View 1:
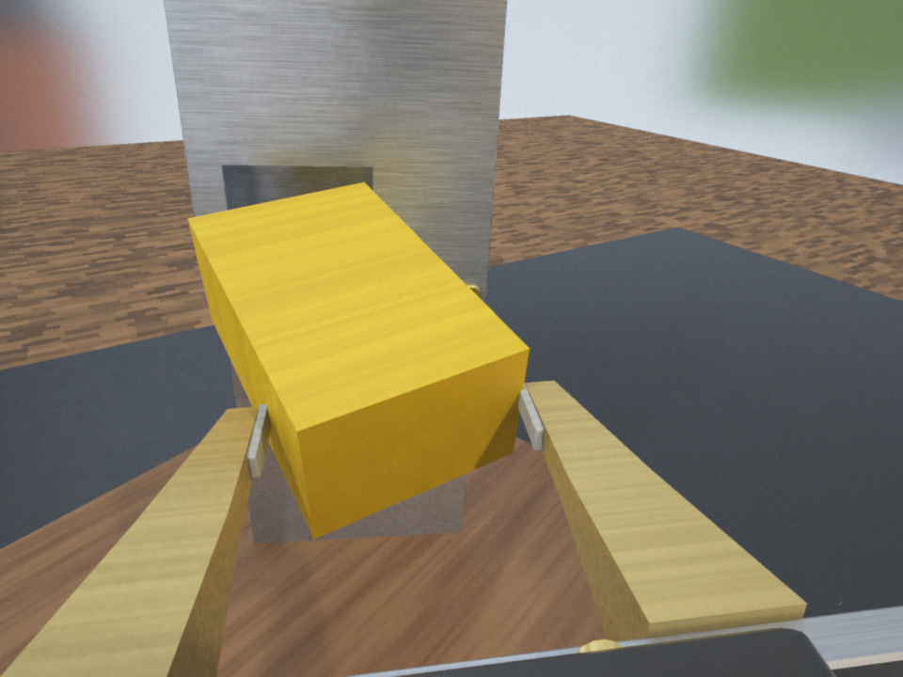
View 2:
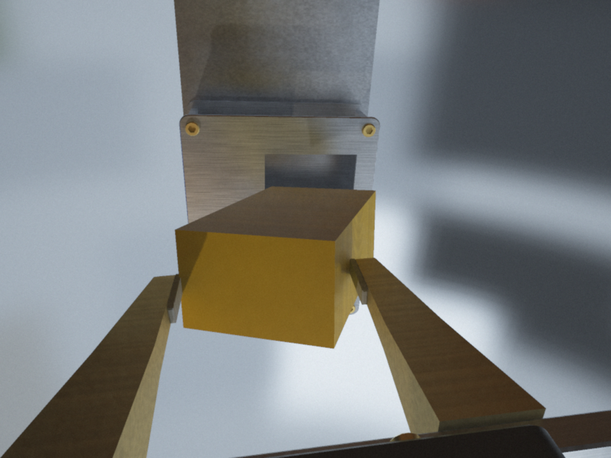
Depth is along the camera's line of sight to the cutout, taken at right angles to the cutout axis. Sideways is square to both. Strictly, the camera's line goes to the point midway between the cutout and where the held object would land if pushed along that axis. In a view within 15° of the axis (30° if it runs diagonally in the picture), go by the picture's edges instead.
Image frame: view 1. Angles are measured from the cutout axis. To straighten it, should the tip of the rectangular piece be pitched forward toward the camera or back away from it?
The tip should be pitched back away from the camera.
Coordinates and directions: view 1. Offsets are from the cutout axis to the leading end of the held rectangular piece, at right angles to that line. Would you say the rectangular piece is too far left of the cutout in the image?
Yes
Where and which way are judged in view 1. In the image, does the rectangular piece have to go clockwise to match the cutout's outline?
Yes.
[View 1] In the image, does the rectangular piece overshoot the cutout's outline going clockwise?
No.
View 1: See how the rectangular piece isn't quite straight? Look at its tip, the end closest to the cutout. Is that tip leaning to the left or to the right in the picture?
Left
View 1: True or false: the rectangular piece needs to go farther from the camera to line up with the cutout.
True
